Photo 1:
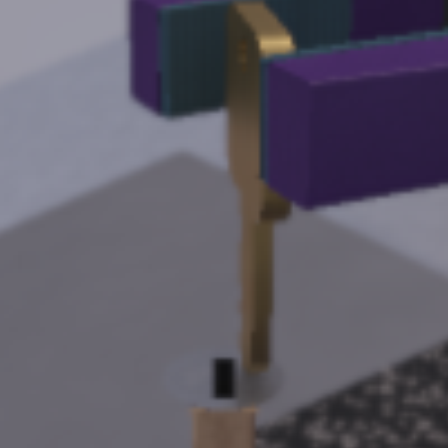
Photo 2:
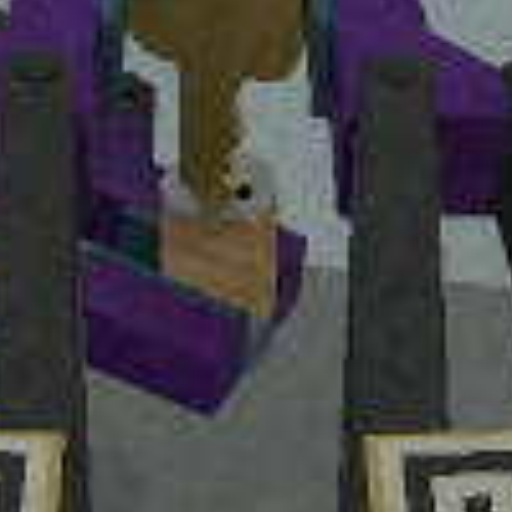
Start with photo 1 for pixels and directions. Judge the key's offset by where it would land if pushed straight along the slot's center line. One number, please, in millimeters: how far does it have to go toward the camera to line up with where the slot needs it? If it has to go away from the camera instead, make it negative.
+1.3 mm
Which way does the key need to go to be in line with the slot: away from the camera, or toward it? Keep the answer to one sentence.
It needs to go toward the camera.
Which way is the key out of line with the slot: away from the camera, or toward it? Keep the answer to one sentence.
It is out of line away from the camera.
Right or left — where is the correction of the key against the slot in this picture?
Left
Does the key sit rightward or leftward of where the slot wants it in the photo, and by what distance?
Rightward, 3.6 mm
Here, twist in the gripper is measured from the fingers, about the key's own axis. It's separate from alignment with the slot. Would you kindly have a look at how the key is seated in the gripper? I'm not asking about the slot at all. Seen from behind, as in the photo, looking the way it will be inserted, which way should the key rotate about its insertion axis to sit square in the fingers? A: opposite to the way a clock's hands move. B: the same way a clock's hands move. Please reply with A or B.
A
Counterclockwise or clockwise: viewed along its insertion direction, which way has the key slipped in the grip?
It has slipped clockwise in the grip.
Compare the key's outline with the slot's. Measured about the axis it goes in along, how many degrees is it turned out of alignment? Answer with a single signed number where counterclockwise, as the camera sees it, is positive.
+10 degrees
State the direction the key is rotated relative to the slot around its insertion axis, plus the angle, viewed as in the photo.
counterclockwise, 10°
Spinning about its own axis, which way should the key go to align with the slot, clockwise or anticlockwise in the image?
It should go clockwise.
